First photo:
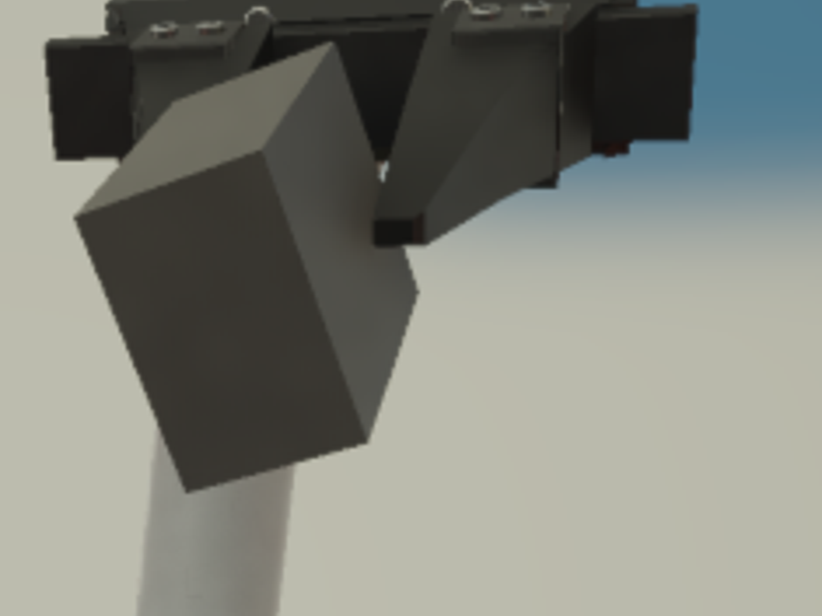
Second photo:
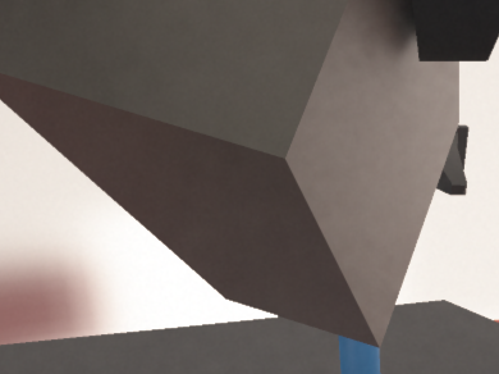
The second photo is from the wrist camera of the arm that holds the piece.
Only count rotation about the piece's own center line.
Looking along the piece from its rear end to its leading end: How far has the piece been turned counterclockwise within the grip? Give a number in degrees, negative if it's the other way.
-18
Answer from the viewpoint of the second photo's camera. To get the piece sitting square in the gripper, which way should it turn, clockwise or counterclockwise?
counterclockwise
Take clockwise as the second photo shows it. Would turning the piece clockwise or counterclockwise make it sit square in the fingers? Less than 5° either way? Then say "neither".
counterclockwise
